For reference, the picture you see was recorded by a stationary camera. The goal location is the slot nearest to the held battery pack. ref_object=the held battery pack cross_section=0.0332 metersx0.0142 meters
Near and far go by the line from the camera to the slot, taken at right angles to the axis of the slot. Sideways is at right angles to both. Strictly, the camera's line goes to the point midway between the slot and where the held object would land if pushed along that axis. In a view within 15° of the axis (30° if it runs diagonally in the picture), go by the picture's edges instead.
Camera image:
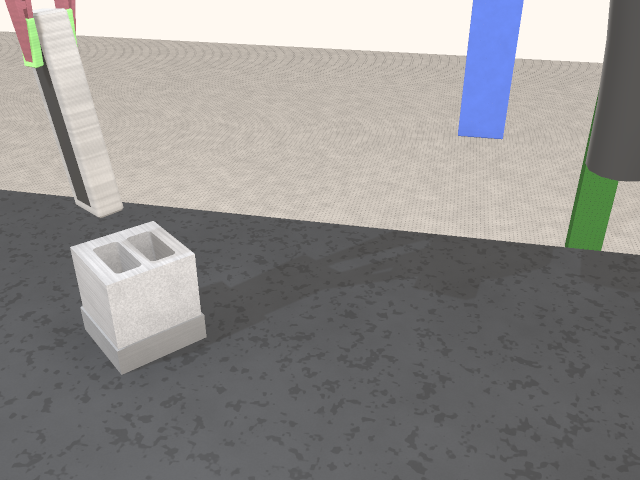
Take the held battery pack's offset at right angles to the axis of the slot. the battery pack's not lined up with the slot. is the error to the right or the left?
to the left

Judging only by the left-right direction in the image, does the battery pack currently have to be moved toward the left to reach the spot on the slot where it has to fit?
No

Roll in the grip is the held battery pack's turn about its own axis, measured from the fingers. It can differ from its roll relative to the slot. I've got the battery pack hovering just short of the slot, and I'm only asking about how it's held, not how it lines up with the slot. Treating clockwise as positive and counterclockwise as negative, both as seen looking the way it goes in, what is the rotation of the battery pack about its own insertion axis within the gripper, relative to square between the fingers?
28°

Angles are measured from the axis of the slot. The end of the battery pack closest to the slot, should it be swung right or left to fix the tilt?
It should be swung left.

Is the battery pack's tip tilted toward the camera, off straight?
Yes.
